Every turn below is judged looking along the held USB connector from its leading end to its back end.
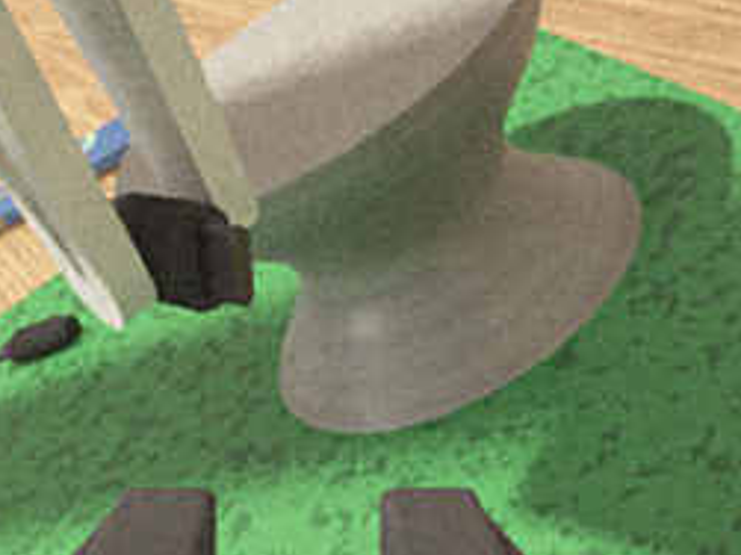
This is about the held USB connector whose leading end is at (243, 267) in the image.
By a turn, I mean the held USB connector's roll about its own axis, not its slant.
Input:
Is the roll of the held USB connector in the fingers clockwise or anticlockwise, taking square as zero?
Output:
Clockwise
